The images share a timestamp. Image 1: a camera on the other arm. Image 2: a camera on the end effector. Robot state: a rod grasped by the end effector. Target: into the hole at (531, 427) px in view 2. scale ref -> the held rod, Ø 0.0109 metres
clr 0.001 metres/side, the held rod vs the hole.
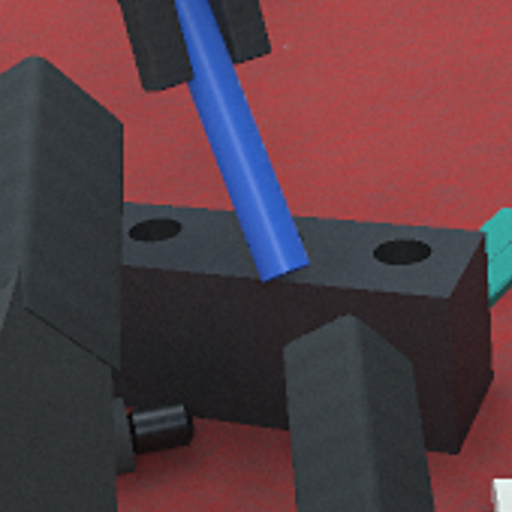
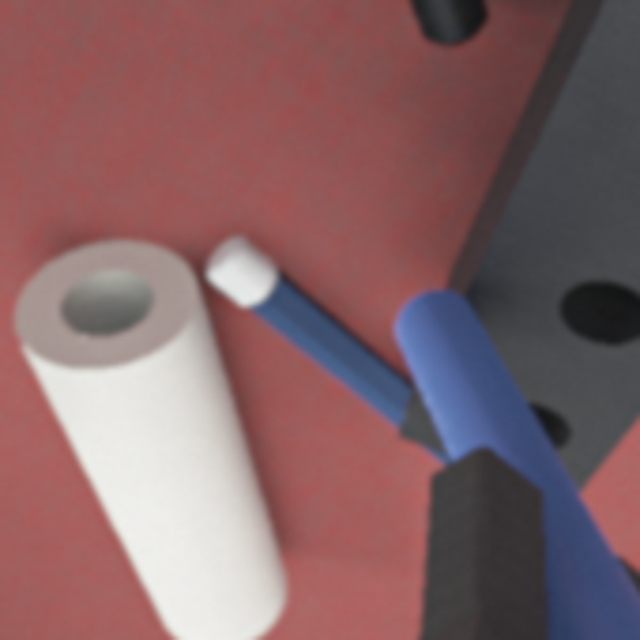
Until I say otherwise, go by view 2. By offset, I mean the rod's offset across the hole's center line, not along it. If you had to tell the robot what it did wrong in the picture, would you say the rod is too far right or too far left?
I'd say it's too far left.
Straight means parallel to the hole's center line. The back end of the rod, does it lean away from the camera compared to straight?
No
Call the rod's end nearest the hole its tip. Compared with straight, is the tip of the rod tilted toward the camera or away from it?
The tip is tilted 25° away from the camera.
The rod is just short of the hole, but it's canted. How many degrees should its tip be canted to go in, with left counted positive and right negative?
-24°
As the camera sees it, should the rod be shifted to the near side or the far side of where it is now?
the far side
